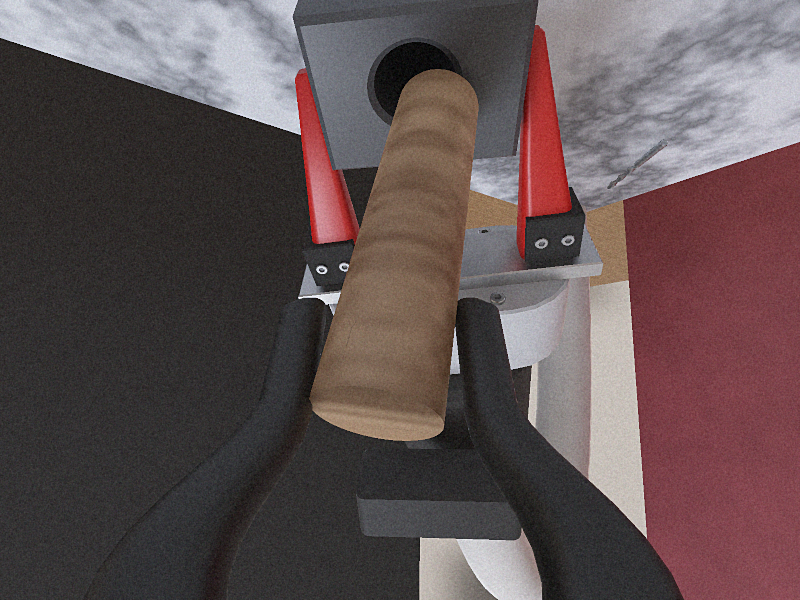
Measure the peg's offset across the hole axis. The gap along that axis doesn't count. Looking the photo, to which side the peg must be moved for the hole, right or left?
Left

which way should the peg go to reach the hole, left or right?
left

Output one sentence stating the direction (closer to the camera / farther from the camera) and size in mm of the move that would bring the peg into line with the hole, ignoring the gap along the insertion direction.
Move it 4.5 mm closer to the camera.

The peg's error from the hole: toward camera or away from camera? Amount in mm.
Away from camera, 4.5 mm.

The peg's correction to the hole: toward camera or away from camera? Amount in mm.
Toward camera, 4.5 mm.

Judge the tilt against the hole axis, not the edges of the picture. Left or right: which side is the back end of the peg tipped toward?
Left

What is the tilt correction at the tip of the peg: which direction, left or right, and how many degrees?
Left, 9°

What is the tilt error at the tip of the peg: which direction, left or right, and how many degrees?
Right, 9°
